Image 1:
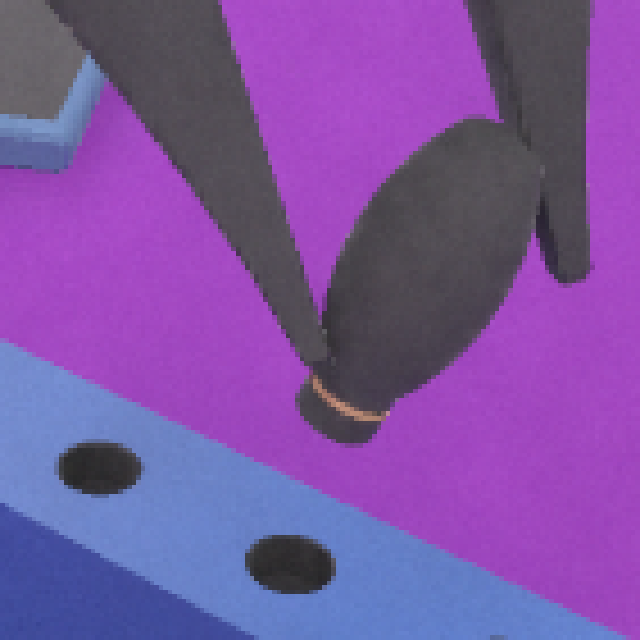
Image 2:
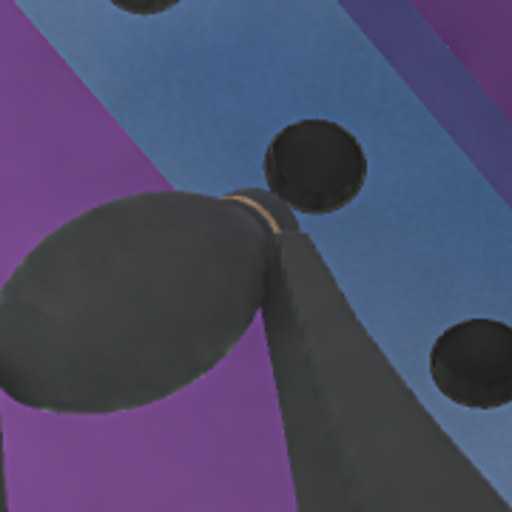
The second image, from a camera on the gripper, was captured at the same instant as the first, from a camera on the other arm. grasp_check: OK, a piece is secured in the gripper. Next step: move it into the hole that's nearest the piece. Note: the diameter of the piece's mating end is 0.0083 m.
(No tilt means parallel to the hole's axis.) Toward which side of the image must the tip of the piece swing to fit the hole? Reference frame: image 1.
Right
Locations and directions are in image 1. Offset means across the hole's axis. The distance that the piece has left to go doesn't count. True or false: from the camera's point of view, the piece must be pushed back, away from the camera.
False
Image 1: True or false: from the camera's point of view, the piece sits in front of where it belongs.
False
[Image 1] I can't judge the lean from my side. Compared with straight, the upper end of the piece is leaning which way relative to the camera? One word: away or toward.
away
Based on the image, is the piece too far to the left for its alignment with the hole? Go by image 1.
No
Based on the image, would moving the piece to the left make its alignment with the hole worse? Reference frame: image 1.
No
